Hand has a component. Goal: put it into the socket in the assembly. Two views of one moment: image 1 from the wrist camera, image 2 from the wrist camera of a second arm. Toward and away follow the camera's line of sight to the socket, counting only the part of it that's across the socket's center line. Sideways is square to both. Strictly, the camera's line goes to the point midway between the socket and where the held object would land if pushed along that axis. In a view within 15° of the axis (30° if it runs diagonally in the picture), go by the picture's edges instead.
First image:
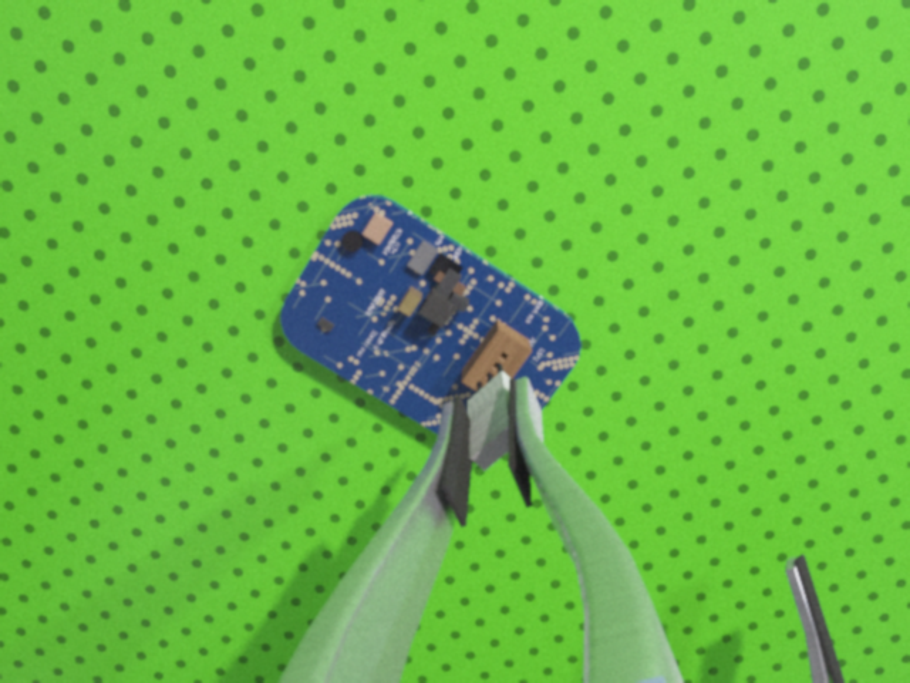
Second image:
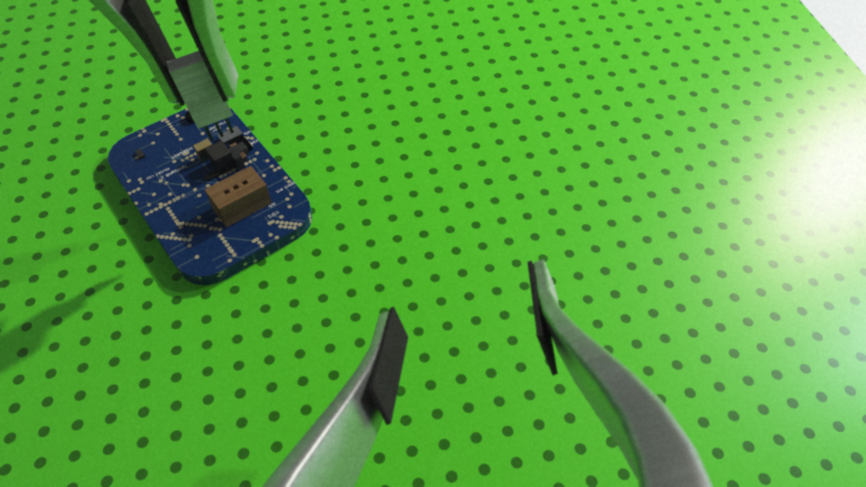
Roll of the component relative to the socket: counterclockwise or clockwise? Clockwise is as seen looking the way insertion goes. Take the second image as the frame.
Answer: clockwise

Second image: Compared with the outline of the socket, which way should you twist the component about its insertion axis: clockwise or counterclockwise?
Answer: Twist it counterclockwise.

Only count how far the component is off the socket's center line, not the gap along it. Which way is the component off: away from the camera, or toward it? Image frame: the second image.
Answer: away

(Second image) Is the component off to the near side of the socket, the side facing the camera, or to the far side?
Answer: far

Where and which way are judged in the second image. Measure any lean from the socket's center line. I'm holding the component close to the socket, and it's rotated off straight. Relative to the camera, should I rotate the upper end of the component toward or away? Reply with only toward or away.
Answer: away

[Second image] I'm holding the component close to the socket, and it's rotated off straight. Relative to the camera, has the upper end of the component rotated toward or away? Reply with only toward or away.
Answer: toward

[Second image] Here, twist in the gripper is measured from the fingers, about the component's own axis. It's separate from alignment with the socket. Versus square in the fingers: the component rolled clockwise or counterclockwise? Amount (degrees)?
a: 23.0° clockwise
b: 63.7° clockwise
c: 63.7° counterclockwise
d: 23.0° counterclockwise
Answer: d

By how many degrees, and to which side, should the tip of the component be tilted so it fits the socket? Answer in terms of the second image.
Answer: 3.9° to the left

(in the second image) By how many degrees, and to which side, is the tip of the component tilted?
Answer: 3.9° to the right
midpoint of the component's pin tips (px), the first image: (489, 374)
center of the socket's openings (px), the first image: (496, 366)
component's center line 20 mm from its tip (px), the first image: (493, 414)
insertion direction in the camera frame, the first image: [0.01, -0.31, 0.95]
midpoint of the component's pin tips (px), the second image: (222, 135)
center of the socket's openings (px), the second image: (235, 186)
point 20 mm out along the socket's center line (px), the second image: (221, 146)
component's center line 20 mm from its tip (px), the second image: (202, 94)
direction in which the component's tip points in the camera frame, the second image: [0.03, 0.49, 0.87]
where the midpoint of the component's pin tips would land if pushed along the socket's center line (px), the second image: (235, 175)
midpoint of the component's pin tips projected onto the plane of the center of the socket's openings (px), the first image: (487, 349)

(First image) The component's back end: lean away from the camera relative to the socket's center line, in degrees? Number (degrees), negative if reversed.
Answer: 7.0

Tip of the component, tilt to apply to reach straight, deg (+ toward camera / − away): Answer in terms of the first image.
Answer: -7.0°
